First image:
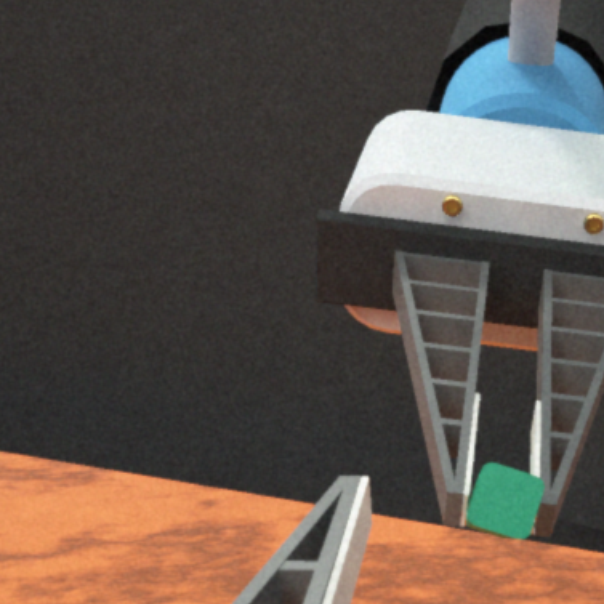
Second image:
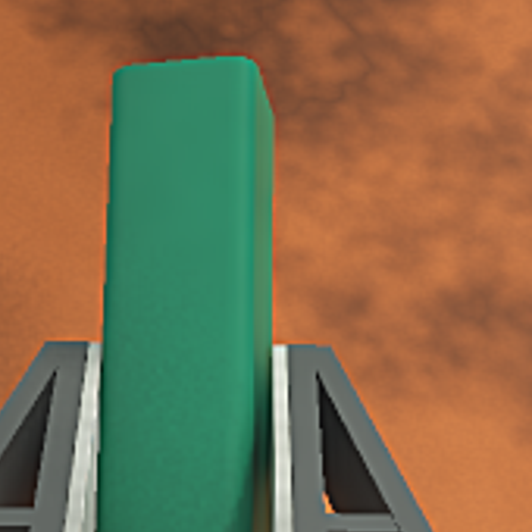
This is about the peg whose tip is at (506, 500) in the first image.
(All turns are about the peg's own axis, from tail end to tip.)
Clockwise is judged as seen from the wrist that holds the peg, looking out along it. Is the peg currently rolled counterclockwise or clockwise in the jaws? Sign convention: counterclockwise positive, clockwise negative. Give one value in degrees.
11

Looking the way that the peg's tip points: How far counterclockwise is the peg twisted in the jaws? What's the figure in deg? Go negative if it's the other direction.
11

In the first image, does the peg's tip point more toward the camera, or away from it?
Toward
